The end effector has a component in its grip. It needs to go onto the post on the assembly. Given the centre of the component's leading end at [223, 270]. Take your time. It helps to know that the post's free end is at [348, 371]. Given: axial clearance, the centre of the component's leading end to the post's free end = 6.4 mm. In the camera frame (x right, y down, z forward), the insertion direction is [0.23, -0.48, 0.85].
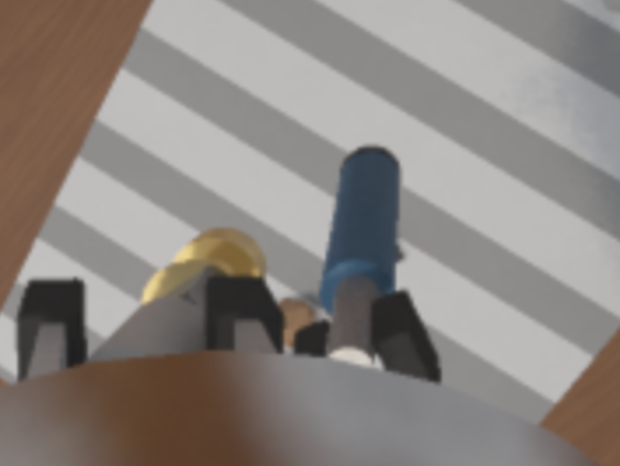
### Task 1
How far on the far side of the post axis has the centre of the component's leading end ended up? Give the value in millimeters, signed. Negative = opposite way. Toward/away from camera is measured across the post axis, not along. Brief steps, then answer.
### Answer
Leading end at [223, 270], post at [348, 371]
Gap along the axis ≈ 6.4 mm
Pushed straight on, it lands at [228, 258]
Its miss has a component of 85.6 px to the near side
Scale that way ≈ 4.22 px/mm
Offset = 85.6 / 4.22 = 20.3 mm
=> -20.3
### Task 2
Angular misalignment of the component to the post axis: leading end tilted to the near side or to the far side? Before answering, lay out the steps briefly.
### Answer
If it were straight, the component would be seen about 25° from end-on
It's seen about 13° from end-on
Its tail end leans 25 - 13 = 12° to the near side, so its leading end points to the far side
=> far side
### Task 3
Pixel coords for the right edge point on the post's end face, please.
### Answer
[373, 376]
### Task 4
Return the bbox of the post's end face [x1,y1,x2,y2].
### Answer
[323, 348, 374, 393]
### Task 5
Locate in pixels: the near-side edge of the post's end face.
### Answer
[354, 349]
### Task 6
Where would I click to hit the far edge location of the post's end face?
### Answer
[343, 392]
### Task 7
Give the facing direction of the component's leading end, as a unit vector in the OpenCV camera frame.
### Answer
[0.23, -0.27, 0.93]
